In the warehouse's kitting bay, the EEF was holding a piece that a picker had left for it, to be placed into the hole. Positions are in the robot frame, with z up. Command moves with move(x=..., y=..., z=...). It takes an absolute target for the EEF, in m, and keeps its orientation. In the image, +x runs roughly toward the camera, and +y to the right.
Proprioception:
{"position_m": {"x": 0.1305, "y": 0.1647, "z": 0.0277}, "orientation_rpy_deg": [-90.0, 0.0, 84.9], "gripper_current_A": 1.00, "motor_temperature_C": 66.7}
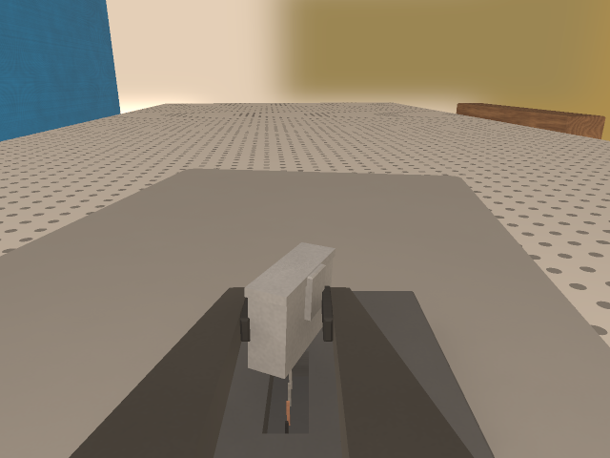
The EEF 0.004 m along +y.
move(x=0.1305, y=0.1687, z=0.0277)

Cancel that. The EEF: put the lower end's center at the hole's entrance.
move(x=0.1369, y=0.1633, z=0.0201)
